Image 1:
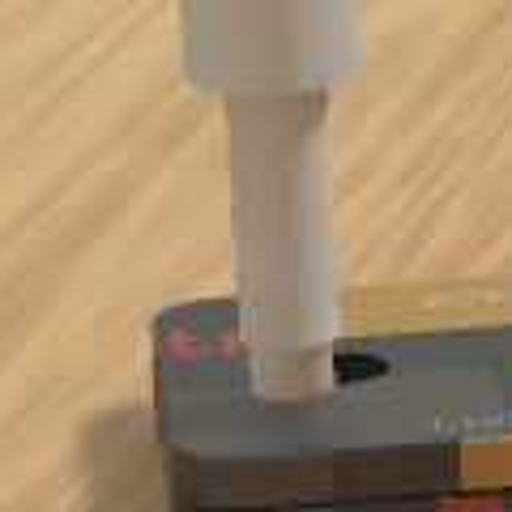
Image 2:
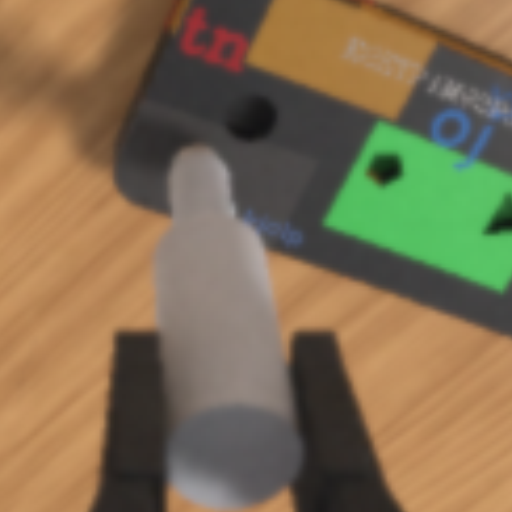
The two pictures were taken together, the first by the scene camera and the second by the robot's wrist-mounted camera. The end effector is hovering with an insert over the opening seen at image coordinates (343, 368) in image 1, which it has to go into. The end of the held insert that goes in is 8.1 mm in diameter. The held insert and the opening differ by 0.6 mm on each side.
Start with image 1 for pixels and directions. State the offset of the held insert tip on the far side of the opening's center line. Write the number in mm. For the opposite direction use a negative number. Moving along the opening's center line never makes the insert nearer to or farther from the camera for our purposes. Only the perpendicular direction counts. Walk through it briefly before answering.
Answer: Image 1: tip at [293, 387], opening at [343, 368]
Image 2: tip at [196, 165], opening at [250, 118]
Let g be the gap along the axis, d the offset away from image 1's camera, and s the offset to the right in image 1
s ≈ -5.0 mm
In image 1 it looks -1.6 mm out along the axis: 0.94 g + 0.33 d = -1.6
In image 2 it looks 5.9 mm out along the axis: 0.43 g - 0.7 d + 0.57 s = 5.9
Solving: g = 2.2 mm, d = -11.1 mm
So: -11.1

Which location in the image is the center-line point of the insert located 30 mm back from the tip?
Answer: [275, 91]

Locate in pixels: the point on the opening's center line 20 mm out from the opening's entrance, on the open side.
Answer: [332, 175]

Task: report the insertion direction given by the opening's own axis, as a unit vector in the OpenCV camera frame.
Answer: [0.06, 0.92, 0.39]

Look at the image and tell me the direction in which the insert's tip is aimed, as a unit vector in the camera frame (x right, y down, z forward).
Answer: [0.06, 0.92, 0.39]

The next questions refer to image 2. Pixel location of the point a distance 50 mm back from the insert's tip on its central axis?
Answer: [217, 328]

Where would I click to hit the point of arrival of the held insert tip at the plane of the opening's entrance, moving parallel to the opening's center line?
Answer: [195, 159]

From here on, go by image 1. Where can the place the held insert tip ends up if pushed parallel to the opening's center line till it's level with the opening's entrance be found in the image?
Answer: [294, 409]
